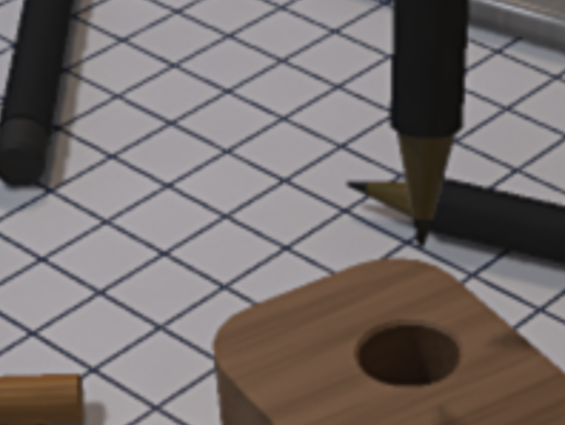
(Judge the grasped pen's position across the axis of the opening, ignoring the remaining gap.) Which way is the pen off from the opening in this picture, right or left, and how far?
Right, 2.2 mm
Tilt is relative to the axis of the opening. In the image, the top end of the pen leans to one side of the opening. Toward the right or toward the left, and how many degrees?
Toward the right, 3°
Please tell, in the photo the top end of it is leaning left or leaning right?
right
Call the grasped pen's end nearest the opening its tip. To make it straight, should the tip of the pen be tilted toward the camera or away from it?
The tip should be tilted 10° away from the camera.
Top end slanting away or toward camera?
away
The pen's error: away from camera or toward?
Away from the camera.
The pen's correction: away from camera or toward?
Toward the camera.
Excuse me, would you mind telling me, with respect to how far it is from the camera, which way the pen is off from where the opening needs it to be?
Too far from the camera
